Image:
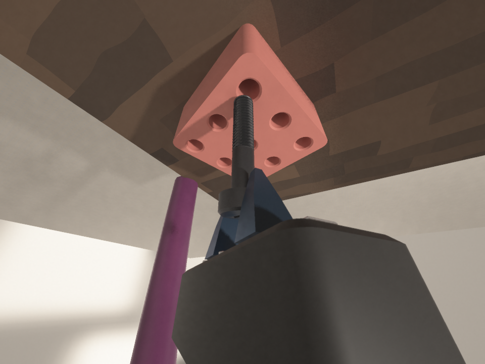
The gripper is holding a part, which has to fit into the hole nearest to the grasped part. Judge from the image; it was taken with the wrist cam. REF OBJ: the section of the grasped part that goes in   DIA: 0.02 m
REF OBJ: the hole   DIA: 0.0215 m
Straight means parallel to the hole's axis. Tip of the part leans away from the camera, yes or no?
No
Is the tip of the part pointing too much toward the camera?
Yes
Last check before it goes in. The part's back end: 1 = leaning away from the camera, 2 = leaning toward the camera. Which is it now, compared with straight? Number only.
1
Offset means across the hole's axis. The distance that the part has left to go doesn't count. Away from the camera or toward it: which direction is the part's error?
Away from the camera.
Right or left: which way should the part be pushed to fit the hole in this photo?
It should be pushed to the right.
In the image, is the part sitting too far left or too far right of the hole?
Left
